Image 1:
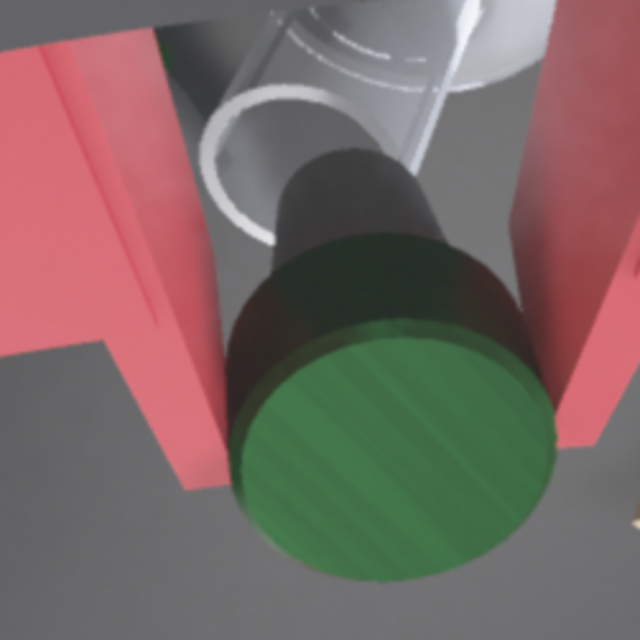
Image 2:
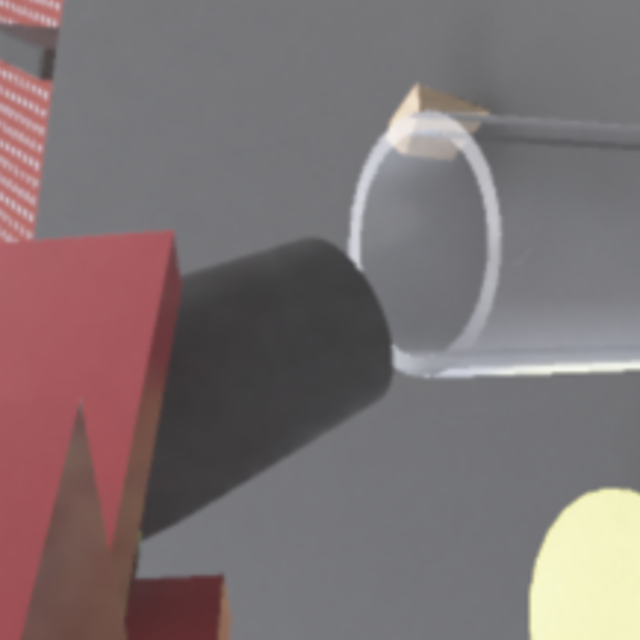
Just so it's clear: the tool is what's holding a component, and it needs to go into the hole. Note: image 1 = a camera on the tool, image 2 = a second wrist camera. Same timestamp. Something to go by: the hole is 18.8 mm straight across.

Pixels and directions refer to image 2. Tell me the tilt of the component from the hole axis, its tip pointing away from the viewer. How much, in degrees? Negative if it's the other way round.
1

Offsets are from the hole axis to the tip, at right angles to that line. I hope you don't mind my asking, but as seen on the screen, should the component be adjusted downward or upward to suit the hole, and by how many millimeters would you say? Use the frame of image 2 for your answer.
Upward, 6 mm

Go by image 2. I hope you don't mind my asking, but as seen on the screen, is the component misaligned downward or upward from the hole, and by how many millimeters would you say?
Downward, 6 mm

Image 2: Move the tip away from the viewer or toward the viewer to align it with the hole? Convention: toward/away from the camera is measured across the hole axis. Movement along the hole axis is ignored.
Toward

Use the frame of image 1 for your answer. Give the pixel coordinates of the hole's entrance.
x=302, y=173

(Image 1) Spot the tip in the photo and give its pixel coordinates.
x=351, y=214

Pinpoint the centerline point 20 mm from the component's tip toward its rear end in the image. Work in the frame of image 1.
x=370, y=318

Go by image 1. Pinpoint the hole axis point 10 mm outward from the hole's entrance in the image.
x=276, y=230

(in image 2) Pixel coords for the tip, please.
x=336, y=321

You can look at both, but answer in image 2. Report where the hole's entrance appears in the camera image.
x=420, y=243

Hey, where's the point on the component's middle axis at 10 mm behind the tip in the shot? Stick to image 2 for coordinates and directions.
x=236, y=366

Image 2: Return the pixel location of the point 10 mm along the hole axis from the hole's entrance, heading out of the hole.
x=316, y=241

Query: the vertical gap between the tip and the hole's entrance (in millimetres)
7 mm

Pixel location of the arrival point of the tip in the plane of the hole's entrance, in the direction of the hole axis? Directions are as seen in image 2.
x=404, y=321

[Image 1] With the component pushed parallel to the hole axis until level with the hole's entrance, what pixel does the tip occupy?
x=367, y=176

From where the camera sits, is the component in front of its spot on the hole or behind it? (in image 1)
in front

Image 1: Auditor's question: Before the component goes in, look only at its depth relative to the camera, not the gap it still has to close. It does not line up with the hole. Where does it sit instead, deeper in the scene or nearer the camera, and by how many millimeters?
Nearer the camera, 3 mm

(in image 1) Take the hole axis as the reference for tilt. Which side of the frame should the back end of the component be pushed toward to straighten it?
Left

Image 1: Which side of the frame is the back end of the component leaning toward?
Right
